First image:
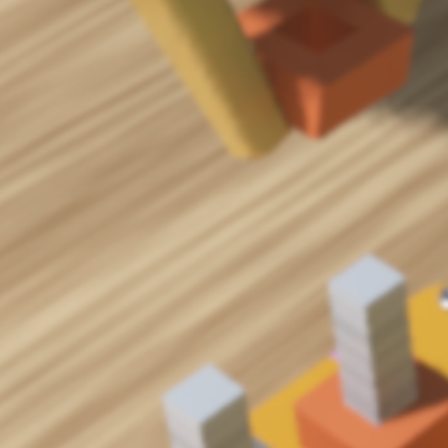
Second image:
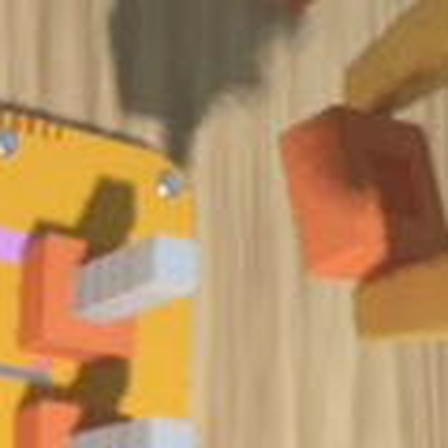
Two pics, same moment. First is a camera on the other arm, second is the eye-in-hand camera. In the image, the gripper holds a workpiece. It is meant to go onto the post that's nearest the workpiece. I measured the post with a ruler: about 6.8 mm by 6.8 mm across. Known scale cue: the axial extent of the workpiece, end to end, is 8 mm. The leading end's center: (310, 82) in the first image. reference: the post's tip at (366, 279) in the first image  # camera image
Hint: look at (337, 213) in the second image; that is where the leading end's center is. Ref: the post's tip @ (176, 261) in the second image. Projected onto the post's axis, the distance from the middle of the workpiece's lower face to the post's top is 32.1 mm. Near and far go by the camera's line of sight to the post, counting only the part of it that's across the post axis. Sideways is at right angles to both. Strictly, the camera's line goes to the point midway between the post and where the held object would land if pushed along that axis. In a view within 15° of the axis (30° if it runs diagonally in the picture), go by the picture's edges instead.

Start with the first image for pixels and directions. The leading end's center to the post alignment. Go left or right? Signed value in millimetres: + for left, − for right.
-3.8
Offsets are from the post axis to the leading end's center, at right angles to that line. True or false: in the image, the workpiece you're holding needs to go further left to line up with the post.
False
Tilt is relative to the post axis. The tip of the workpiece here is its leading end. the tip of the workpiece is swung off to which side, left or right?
left
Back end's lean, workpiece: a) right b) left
a
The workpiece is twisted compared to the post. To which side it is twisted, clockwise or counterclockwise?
Counterclockwise
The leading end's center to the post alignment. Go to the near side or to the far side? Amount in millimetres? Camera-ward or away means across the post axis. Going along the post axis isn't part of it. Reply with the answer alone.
far side, 0.5 mm
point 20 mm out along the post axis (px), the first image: (351, 155)
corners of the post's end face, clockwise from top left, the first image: (328, 282), (369, 254), (405, 277), (364, 306)
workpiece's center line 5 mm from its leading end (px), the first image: (313, 48)
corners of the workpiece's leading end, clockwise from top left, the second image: (274, 134), (368, 154), (398, 287), (304, 276)
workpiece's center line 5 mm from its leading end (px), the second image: (374, 194)
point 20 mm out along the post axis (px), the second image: (276, 219)
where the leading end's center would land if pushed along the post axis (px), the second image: (164, 282)
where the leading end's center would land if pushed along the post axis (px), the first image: (336, 287)
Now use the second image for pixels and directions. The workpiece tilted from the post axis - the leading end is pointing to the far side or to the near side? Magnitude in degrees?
near side, 10°
